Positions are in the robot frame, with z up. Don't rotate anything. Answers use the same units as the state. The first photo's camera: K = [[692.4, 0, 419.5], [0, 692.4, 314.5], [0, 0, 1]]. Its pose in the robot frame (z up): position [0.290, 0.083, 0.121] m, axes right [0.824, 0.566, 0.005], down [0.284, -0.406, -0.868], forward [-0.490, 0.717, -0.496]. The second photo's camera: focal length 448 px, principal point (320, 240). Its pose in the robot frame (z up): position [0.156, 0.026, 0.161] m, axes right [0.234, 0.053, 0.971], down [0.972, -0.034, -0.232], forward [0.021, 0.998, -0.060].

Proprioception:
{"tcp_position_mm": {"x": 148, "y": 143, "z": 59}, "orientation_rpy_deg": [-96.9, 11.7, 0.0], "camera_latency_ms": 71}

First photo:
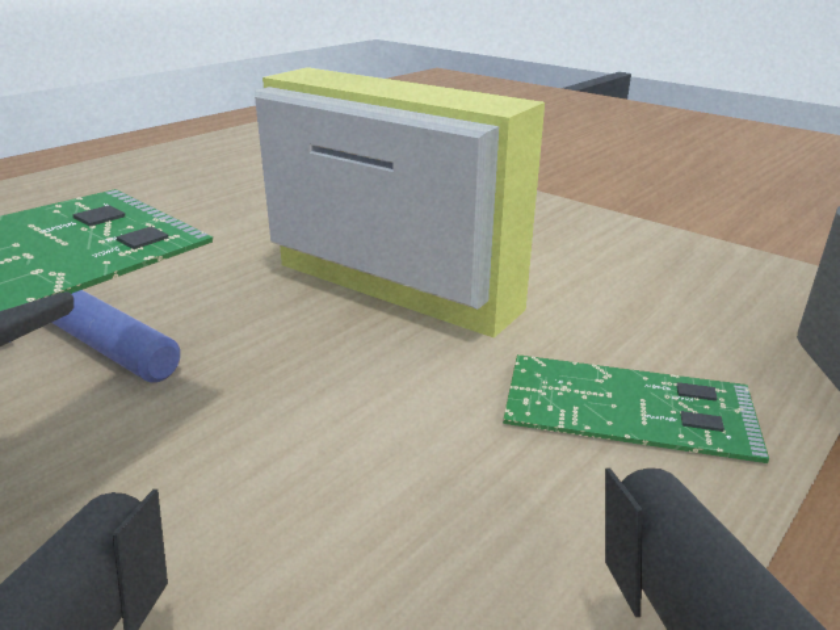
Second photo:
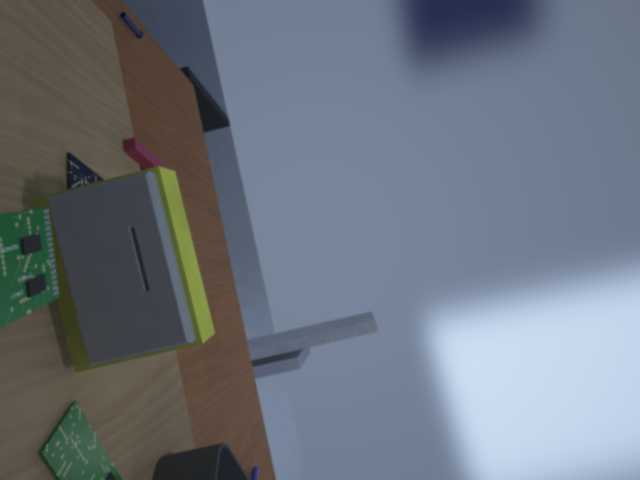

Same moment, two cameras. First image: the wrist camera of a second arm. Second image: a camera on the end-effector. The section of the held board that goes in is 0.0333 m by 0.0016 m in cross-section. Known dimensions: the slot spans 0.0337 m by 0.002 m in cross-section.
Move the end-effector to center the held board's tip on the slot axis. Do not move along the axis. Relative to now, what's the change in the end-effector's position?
{"x": 7, "y": 0, "z": 0}
